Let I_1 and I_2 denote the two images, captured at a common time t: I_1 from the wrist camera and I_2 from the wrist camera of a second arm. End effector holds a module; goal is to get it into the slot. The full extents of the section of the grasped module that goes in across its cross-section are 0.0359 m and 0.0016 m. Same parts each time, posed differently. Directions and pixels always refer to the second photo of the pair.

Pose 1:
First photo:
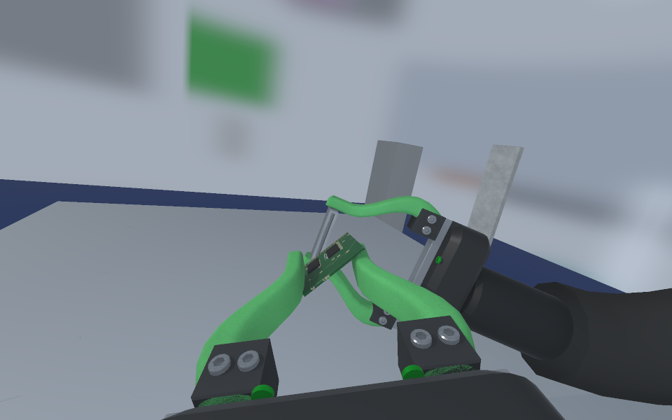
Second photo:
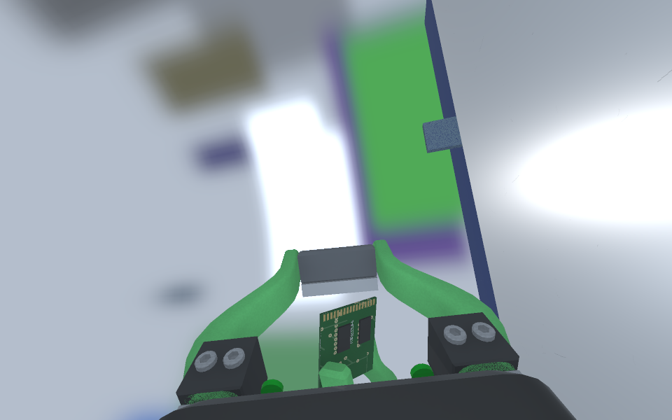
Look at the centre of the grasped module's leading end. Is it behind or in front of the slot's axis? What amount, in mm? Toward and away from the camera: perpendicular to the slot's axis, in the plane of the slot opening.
In front, 3 mm

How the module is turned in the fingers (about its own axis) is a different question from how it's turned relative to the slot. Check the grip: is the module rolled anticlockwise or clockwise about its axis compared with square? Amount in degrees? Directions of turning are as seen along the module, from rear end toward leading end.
Anticlockwise, 31°

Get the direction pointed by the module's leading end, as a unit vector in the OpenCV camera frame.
[0.03, -0.99, -0.16]

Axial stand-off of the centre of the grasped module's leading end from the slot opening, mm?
7 mm

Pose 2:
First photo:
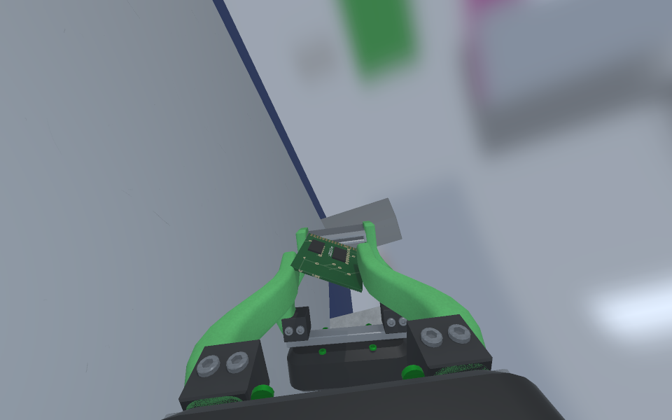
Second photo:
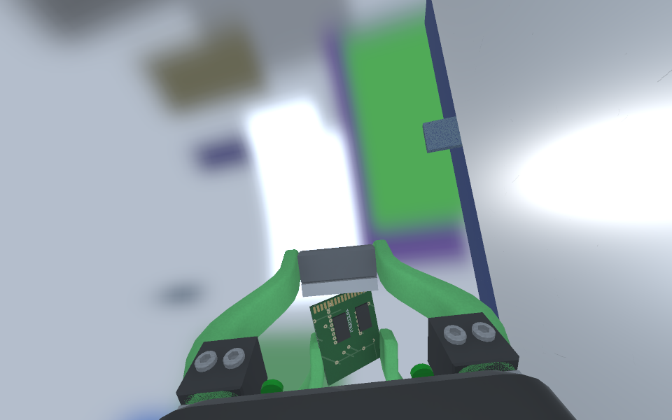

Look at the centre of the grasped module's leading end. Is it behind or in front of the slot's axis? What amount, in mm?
0 mm

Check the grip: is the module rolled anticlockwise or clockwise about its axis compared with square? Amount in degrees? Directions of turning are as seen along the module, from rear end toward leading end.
Clockwise, 23°

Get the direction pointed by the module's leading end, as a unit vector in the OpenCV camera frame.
[-0.20, -0.97, -0.13]

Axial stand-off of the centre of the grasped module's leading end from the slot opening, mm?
2 mm
